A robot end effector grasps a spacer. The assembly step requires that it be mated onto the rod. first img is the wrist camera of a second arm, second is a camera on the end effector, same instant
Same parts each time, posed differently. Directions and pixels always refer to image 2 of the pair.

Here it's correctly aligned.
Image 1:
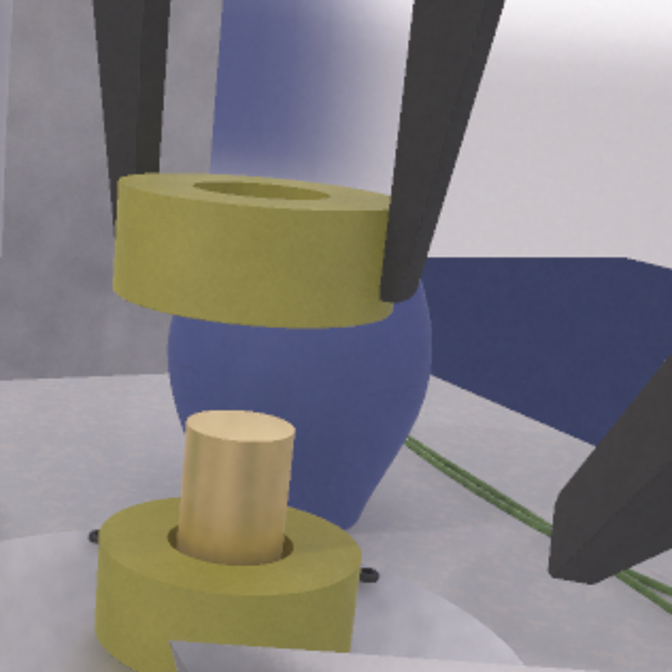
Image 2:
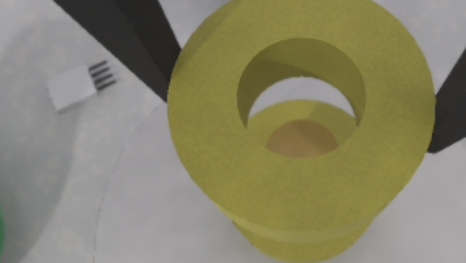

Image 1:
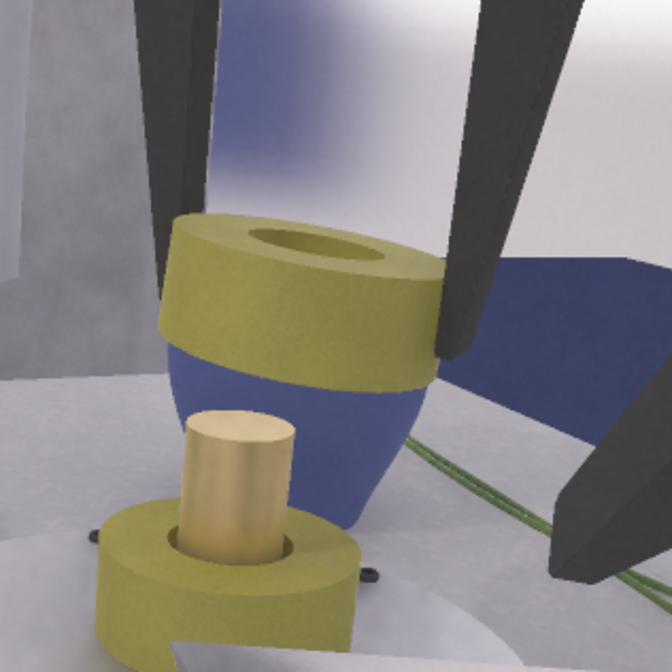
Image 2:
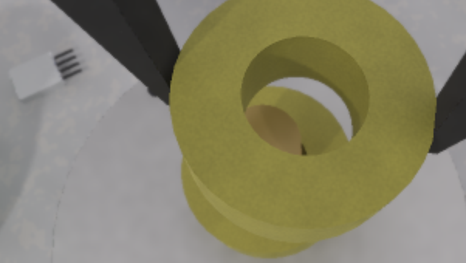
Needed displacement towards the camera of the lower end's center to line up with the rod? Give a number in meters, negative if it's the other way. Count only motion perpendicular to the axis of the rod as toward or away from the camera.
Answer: -0.0030
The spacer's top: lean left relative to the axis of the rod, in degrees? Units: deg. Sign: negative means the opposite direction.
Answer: -5
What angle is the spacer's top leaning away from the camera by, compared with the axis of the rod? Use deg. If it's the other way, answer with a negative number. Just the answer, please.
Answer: 0
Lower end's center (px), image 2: (298, 126)
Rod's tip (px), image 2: (261, 142)
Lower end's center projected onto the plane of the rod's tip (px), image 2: (298, 146)
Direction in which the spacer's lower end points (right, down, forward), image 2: [-0.09, 0.36, 0.93]
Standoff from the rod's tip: 0.0177 m

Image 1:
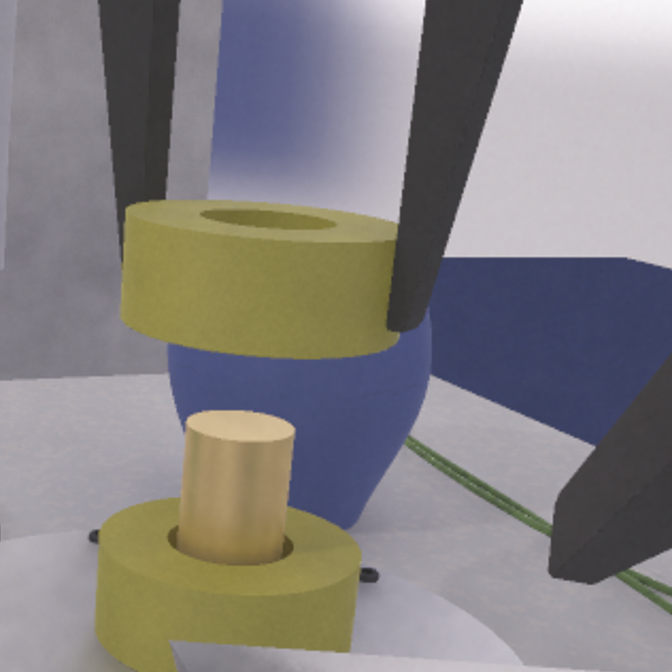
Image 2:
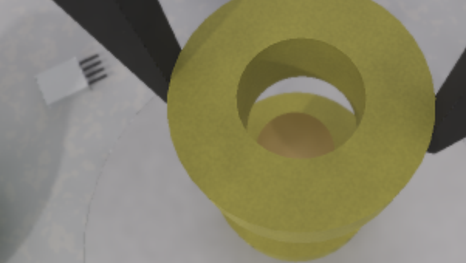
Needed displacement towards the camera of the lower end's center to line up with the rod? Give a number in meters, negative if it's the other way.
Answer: -0.0004
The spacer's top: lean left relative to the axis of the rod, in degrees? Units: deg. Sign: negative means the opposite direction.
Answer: 0
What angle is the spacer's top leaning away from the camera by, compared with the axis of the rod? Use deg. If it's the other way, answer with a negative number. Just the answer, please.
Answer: 0
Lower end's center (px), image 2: (301, 127)
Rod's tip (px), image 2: (295, 149)
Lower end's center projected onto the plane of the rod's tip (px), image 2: (302, 150)
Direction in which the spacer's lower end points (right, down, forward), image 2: [0.00, 0.34, 0.94]
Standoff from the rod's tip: 0.0211 m

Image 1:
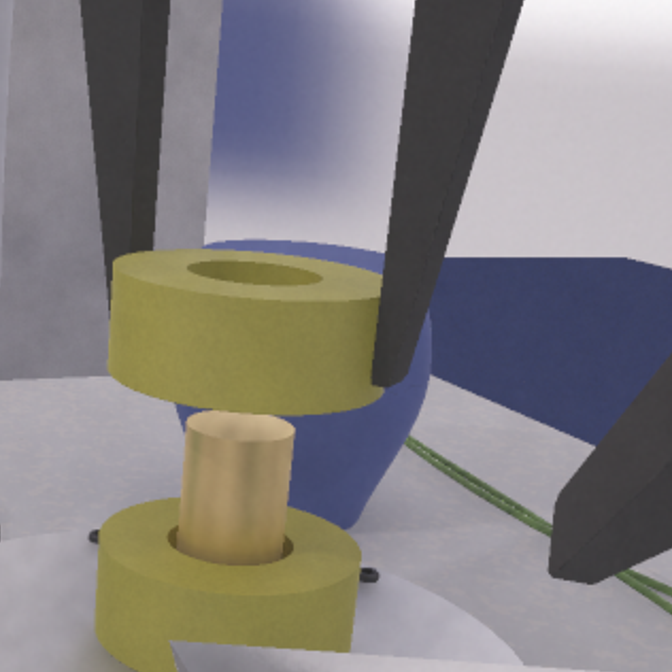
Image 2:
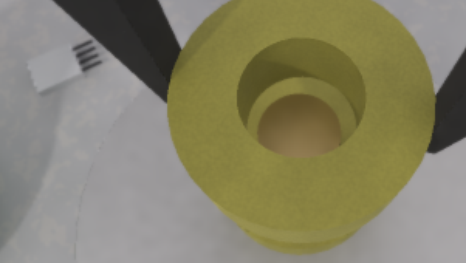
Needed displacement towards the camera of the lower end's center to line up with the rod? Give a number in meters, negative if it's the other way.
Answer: -0.0020
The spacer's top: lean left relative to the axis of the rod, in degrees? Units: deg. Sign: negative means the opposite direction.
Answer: 0
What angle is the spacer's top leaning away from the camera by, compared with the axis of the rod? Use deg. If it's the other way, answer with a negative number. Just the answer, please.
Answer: 0
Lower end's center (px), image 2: (301, 127)
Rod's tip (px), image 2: (299, 132)
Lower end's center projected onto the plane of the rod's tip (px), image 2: (301, 139)
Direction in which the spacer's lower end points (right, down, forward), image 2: [0.00, 0.35, 0.94]
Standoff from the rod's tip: 0.0107 m

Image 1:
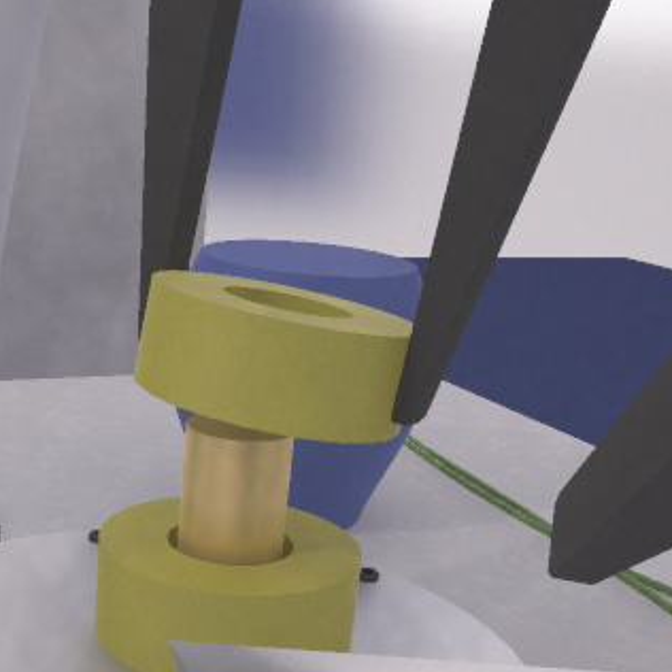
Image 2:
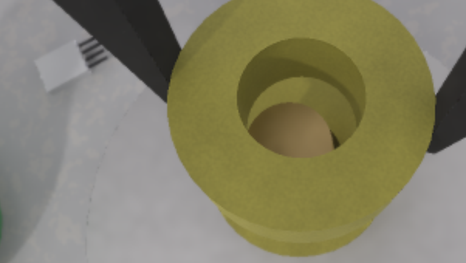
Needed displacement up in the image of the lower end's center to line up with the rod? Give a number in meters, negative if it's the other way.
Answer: -0.0034
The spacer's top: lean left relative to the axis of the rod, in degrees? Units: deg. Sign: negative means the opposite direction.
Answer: -6
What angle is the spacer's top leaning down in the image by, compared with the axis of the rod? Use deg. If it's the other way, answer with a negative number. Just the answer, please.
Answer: -5
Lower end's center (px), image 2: (301, 127)
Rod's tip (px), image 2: (288, 144)
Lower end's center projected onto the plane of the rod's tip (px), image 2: (303, 131)
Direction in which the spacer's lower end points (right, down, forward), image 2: [0.00, 0.35, 0.94]
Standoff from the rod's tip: 0.0048 m
